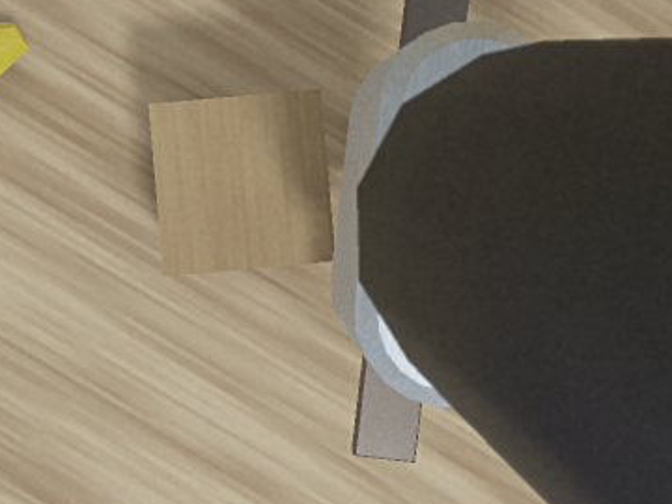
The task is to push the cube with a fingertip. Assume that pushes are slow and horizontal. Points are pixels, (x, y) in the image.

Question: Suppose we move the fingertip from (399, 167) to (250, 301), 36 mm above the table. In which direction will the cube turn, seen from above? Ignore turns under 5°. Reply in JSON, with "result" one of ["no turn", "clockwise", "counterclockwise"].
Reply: {"result": "clockwise"}
